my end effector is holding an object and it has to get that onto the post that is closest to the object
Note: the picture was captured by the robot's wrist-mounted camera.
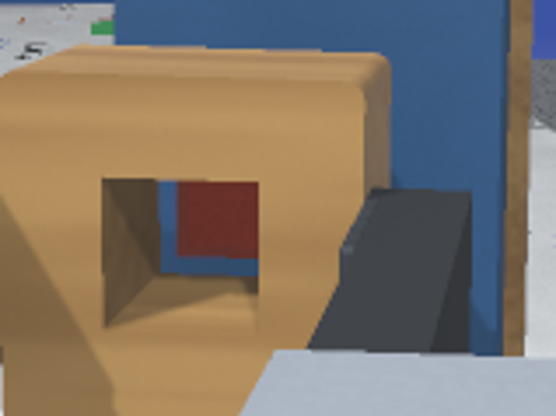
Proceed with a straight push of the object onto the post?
Yes. It's lined up and straight, so push it straight on.
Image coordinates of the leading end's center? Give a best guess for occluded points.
(228, 207)
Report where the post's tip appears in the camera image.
(232, 204)
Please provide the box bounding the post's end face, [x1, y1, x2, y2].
[188, 160, 276, 248]
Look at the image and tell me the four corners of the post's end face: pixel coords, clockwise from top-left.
(188, 160), (276, 162), (275, 248), (188, 245)
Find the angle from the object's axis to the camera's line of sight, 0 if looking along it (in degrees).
24
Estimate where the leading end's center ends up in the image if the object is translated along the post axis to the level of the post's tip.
(232, 204)
